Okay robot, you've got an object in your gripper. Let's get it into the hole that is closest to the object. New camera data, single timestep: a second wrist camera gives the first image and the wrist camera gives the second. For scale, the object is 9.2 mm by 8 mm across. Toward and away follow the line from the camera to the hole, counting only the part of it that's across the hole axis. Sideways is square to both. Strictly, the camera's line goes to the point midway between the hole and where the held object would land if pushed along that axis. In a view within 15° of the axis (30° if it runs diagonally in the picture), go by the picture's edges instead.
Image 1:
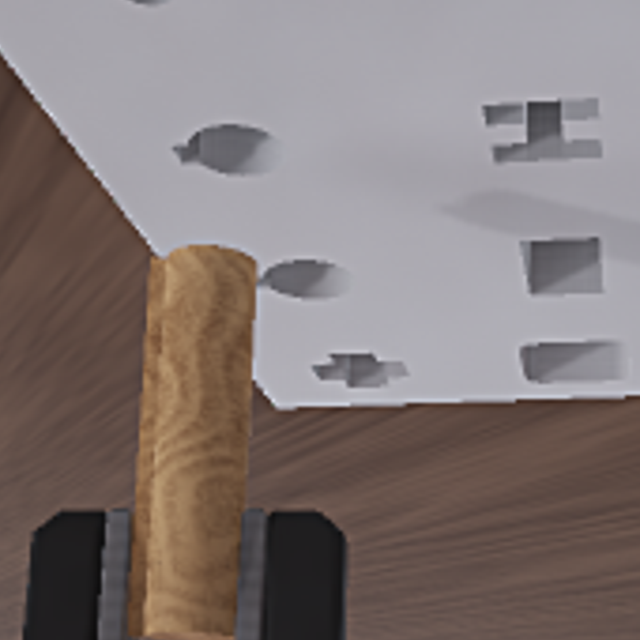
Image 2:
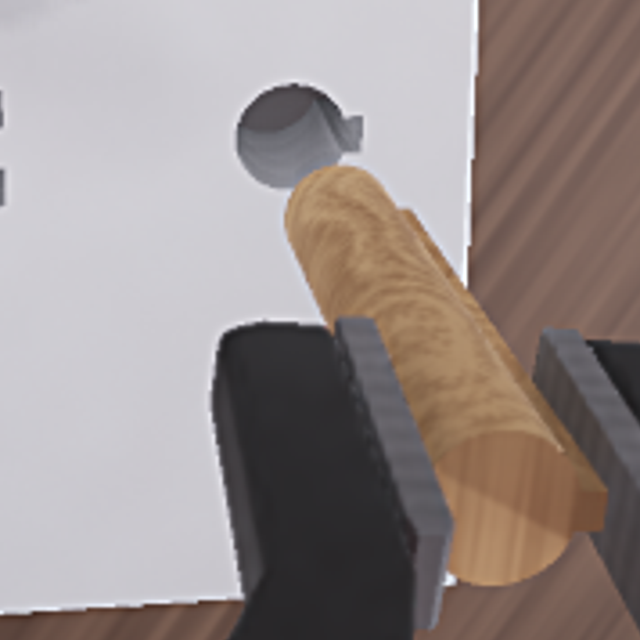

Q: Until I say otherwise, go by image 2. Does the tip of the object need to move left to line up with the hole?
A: Yes
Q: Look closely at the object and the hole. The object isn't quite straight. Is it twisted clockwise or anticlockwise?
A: clockwise
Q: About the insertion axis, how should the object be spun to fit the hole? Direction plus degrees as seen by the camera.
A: CCW 6°
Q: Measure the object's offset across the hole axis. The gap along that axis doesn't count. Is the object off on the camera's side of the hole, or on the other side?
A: the other side
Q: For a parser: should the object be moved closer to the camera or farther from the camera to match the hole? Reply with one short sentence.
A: It should be moved closer to the camera.
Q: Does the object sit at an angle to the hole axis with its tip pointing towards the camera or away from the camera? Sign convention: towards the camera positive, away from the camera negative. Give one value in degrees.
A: -3
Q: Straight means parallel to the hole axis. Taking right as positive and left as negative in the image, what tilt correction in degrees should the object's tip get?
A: 2°
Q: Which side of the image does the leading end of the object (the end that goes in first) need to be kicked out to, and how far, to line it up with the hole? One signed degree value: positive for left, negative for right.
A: -2°
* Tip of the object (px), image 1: x=212, y=262
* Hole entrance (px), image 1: x=238, y=151
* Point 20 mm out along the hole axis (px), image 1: x=226, y=357
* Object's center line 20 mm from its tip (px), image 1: x=200, y=482
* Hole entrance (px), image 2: x=291, y=137
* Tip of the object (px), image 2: x=338, y=217
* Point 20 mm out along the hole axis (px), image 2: x=345, y=262
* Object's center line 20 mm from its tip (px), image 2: x=418, y=361
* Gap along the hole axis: 11 mm
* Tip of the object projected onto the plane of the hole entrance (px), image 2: x=308, y=151
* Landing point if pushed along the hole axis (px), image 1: x=219, y=145
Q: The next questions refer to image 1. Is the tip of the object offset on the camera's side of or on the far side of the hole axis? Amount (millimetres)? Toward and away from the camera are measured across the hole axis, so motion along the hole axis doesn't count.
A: 1 mm to the camera's side
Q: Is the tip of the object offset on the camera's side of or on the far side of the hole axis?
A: Camera's side
